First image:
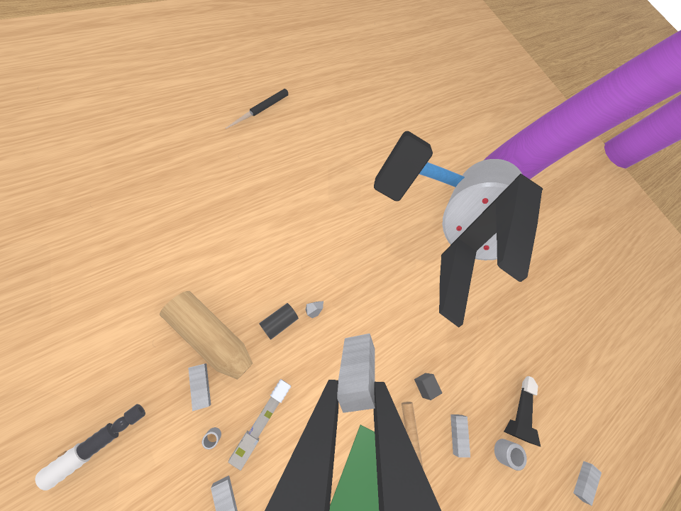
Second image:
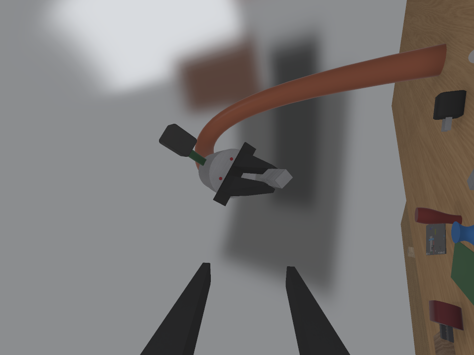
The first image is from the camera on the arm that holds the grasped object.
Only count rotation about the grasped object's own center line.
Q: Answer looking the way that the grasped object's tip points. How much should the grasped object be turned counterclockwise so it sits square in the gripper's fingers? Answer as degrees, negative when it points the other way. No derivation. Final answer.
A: -17

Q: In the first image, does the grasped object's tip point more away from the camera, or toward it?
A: away

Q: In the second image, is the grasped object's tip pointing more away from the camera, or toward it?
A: toward
